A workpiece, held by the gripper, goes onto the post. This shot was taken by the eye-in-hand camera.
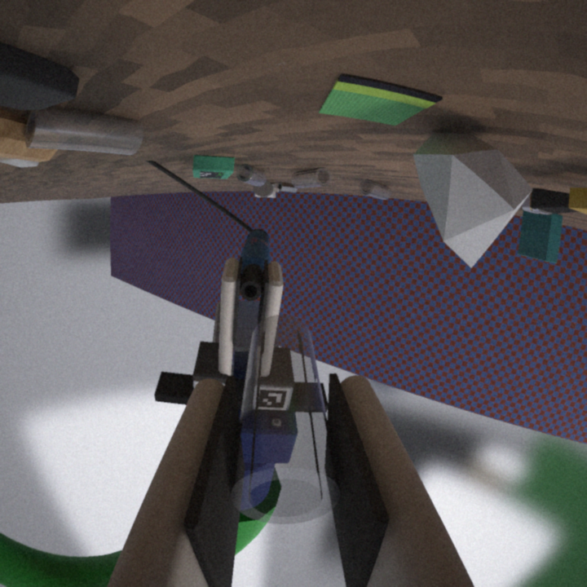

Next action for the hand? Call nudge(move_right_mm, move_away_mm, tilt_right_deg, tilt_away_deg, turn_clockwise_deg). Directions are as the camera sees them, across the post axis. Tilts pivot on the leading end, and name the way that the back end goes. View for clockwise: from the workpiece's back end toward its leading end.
nudge(-9.3, -0.4, 2, -3, 0)
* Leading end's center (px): [281, 341]
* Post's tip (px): [250, 291]
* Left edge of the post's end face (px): [240, 291]
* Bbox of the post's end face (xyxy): [240, 281, 260, 301]
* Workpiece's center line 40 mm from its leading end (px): [284, 469]
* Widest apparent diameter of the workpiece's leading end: 59 px
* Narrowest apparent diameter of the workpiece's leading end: 52 px
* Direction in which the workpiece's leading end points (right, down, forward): [-0.03, -0.36, 0.93]
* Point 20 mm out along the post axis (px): [247, 310]
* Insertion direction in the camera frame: [-0.07, -0.31, 0.95]
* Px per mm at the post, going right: 2.7
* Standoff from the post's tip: 40 mm
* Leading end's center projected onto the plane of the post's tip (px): [276, 292]
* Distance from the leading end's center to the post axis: 9 mm
